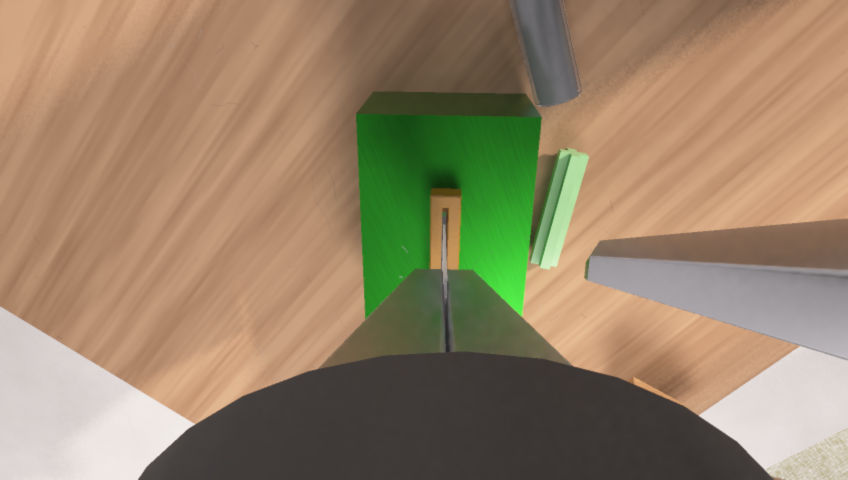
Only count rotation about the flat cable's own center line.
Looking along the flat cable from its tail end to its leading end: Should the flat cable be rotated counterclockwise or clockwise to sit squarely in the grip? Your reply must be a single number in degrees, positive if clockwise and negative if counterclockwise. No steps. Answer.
0
